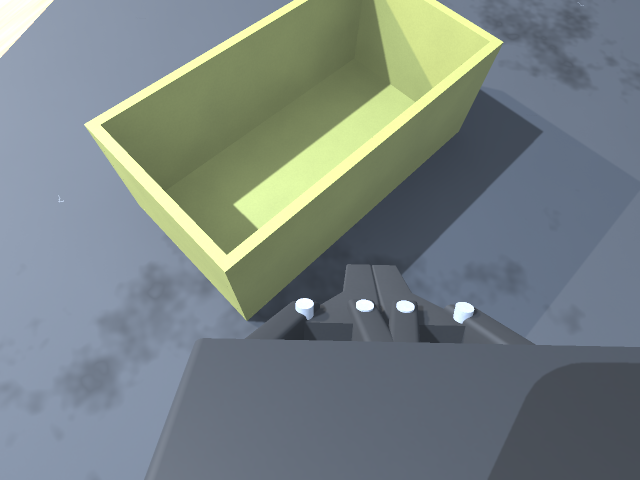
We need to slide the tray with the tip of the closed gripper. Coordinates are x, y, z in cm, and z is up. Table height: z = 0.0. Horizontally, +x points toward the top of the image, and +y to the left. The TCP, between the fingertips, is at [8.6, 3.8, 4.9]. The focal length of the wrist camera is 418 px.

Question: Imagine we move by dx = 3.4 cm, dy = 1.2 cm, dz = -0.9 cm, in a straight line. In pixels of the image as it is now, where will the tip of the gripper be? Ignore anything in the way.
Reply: [329, 208]

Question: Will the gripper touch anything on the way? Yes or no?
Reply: Yes

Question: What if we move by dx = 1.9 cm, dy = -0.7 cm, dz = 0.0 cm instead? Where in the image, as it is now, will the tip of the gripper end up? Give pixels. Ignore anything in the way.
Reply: [386, 234]

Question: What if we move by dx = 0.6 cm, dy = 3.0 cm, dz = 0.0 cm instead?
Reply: [274, 268]

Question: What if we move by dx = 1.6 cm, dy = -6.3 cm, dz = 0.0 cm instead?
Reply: [552, 245]

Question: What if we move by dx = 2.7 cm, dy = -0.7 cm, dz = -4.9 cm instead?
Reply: [365, 267]

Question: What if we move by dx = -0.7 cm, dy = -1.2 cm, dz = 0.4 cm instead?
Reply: [412, 303]

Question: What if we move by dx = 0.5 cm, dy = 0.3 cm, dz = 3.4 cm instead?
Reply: [377, 221]
